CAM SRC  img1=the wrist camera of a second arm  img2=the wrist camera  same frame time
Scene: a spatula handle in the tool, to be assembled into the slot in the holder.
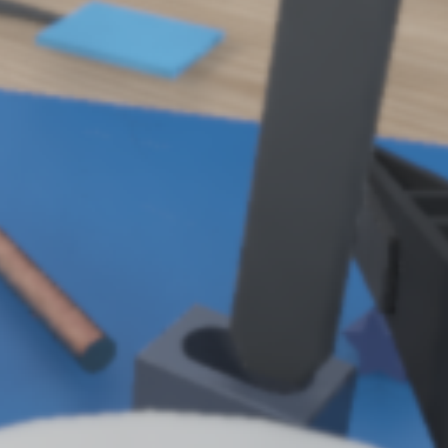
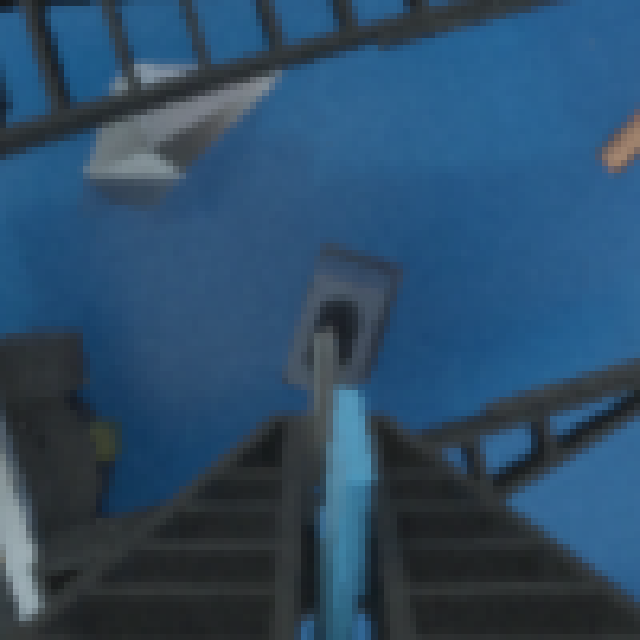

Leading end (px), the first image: (275, 371)
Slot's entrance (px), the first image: (247, 359)
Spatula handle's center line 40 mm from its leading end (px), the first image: (336, 20)
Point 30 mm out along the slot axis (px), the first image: (275, 115)
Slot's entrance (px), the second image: (333, 338)
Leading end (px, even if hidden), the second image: (323, 357)
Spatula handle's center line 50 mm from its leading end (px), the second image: (327, 416)
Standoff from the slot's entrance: 0.3 mm
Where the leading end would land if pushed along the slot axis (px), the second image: (323, 357)
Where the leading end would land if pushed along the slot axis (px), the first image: (274, 374)

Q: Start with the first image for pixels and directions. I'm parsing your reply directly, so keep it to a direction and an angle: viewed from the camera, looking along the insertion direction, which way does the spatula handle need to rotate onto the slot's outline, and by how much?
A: clockwise 12°

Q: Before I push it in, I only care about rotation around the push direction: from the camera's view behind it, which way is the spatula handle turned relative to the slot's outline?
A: Counterclockwise

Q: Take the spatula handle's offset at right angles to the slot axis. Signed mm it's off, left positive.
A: -3.2 mm

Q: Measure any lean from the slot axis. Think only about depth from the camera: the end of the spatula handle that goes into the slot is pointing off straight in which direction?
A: Toward the camera

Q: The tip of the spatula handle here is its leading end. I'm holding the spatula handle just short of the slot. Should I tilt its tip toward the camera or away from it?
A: Away from the camera.

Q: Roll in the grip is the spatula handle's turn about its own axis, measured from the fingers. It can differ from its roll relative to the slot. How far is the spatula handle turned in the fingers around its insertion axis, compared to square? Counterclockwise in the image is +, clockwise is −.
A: -6°

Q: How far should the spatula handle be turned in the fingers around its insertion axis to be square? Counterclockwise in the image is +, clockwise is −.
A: 6°

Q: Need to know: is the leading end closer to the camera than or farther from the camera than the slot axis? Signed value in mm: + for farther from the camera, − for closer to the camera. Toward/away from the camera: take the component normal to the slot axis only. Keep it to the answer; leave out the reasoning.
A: -2.0

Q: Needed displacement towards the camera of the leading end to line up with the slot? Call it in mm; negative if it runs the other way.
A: -2.0

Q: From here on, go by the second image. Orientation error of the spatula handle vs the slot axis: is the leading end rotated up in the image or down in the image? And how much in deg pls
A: Up, 2 degrees

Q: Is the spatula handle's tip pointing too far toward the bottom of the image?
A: No

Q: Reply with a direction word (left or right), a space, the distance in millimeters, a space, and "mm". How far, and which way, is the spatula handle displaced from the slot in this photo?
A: left 1.6 mm
